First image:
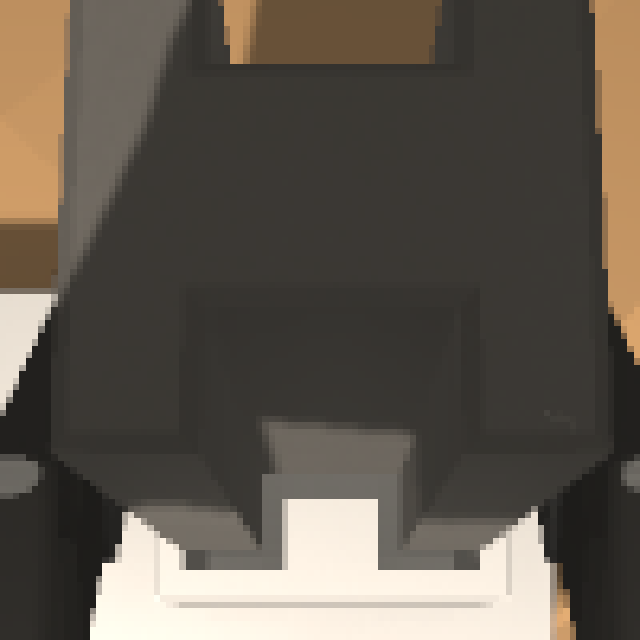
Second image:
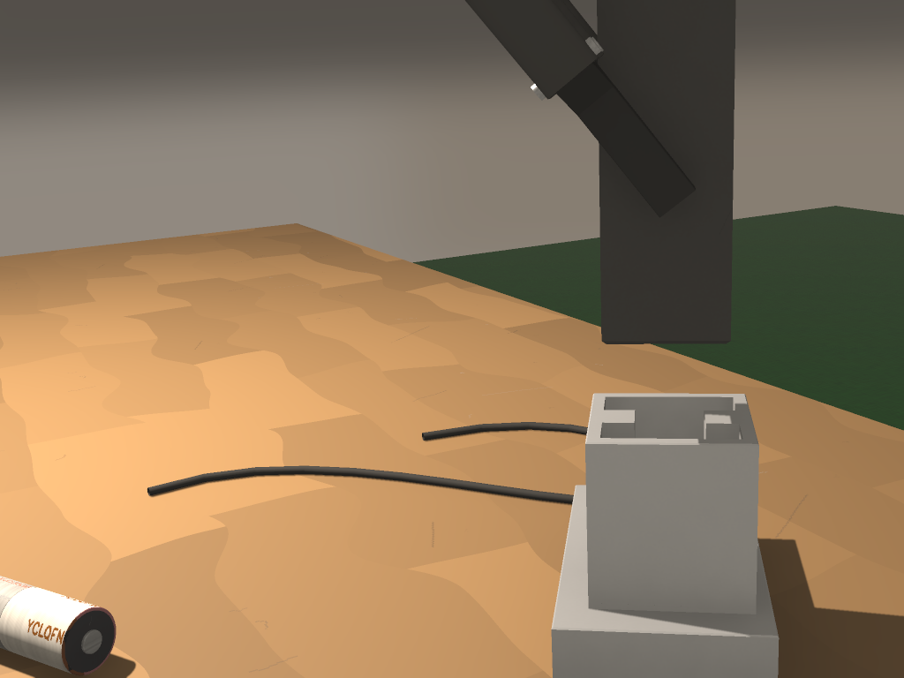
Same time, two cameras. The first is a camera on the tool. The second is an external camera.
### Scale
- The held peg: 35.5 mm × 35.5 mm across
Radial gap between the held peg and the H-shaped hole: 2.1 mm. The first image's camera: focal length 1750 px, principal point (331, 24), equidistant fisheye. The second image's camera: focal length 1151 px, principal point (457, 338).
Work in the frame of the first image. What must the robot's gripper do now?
It's lined up and straight, so guide it straight in.
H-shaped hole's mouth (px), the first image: (331, 424)
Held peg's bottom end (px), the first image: (331, 406)
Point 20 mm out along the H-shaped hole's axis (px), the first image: (331, 403)
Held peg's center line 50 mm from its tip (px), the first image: (331, 329)
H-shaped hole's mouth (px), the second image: (669, 416)
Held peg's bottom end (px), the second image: (664, 329)
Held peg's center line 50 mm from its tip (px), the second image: (664, 158)
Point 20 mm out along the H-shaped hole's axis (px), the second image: (669, 352)
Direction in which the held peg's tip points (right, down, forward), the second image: [0.04, 0.97, 0.25]
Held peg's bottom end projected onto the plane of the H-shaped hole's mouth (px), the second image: (665, 416)
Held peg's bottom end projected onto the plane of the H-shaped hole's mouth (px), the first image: (331, 434)
